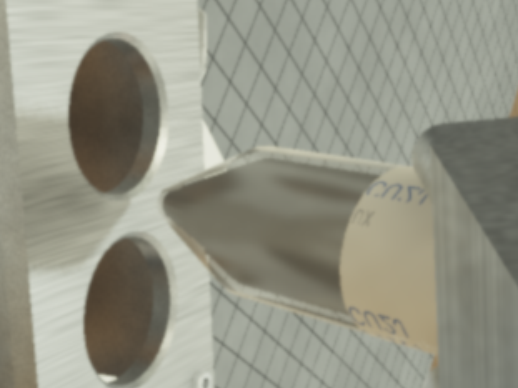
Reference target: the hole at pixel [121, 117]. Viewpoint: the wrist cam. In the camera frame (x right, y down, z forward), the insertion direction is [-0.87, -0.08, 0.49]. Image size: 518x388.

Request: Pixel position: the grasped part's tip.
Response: [170, 202]

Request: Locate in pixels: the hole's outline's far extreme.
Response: [165, 121]

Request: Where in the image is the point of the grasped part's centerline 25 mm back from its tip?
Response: [277, 226]

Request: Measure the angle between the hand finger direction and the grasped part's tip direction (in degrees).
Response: 46

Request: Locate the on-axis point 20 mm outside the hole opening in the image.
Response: [224, 119]

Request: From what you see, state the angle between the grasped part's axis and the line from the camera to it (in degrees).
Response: 41

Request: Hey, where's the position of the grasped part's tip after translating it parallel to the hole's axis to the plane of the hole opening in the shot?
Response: [132, 200]

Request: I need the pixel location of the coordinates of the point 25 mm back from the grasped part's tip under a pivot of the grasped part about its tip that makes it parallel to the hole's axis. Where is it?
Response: [304, 211]

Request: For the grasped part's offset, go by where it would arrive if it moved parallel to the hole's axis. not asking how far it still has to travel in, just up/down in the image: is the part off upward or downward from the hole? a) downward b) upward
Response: a

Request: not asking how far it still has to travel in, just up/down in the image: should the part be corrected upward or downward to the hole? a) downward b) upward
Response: b

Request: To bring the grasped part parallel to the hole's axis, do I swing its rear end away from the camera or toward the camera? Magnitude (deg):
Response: 16° away

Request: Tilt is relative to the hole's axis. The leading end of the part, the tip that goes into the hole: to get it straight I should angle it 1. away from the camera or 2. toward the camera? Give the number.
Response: 2

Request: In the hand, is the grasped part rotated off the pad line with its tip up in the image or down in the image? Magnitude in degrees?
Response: 1° up

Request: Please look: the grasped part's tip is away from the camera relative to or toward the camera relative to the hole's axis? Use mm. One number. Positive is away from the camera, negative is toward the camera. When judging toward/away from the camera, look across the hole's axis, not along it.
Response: 3.7

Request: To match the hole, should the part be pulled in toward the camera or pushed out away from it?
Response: Pulled in

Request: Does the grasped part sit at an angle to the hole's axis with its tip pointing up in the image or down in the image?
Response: up

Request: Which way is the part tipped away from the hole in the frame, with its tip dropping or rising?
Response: rising
